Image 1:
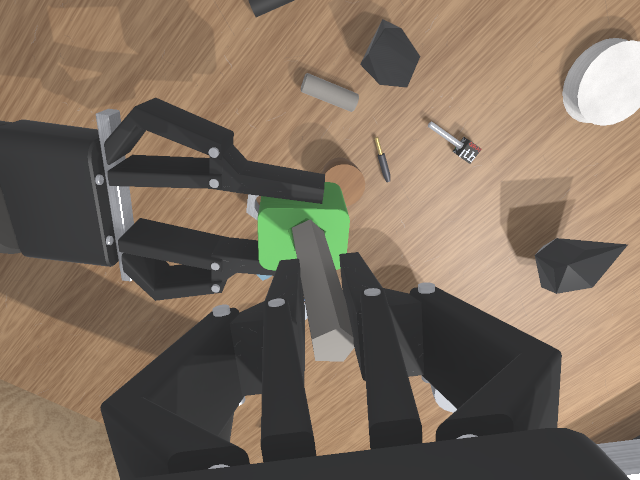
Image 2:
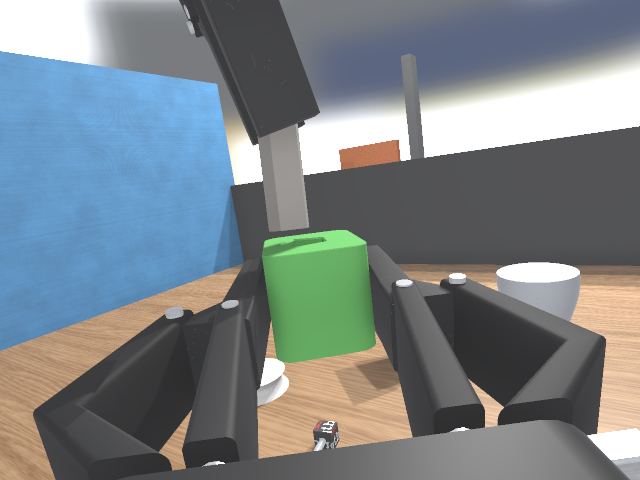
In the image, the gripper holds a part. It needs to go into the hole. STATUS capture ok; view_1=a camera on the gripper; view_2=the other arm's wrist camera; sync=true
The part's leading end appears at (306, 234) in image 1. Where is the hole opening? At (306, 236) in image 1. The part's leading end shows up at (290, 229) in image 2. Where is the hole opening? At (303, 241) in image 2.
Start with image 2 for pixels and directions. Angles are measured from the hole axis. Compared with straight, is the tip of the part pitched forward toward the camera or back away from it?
The tip is pitched forward toward the camera.
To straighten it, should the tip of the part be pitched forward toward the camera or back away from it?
The tip should be pitched back away from the camera.
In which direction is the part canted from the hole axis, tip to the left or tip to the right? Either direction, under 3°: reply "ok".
ok
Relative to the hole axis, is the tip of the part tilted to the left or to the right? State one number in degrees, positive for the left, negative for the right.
1
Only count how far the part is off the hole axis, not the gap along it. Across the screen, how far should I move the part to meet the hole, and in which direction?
4 mm to the right
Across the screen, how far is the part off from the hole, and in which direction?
4 mm to the left
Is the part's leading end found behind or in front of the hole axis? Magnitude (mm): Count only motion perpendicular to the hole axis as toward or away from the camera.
0 mm
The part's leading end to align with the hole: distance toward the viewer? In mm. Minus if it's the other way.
0
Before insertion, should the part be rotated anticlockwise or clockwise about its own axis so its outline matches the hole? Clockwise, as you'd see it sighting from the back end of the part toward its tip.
Anticlockwise
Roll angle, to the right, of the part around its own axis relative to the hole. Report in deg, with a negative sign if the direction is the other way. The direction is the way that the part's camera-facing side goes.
-9
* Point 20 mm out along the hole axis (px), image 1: (307, 257)
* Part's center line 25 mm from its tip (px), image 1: (313, 262)
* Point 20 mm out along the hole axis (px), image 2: (296, 189)
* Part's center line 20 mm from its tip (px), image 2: (284, 176)
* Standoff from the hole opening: 5 mm
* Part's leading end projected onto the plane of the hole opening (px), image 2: (292, 243)
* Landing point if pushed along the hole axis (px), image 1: (306, 229)
